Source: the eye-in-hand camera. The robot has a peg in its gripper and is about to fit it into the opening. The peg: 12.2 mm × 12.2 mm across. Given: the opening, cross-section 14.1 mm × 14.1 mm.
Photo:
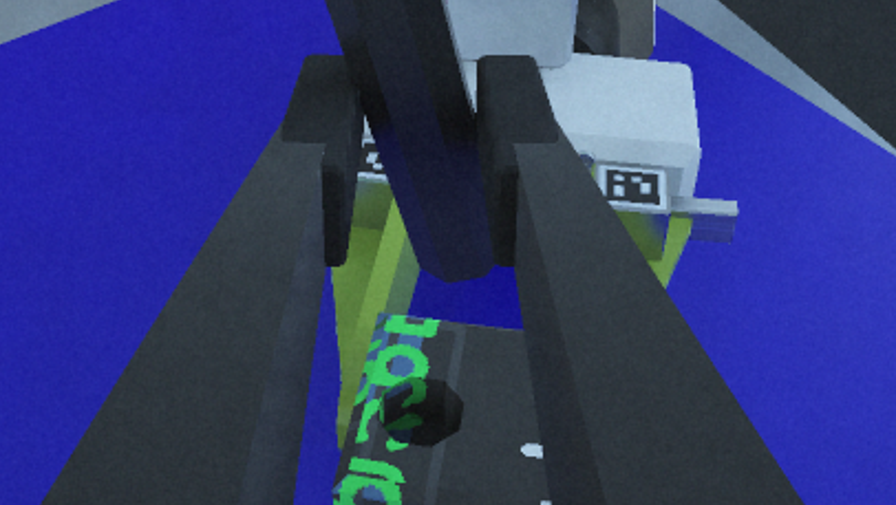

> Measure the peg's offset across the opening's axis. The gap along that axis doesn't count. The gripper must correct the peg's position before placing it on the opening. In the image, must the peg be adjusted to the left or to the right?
To the left
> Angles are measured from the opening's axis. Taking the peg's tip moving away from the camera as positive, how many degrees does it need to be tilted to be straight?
-4°
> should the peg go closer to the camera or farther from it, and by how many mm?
farther from the camera, 2.3 mm
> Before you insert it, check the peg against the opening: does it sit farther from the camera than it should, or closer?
Closer
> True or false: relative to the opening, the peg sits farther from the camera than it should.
False
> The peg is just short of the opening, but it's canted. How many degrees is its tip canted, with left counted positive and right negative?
-13°
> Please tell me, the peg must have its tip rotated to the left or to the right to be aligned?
To the left.
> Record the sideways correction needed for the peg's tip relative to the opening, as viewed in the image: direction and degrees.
Left, 13°
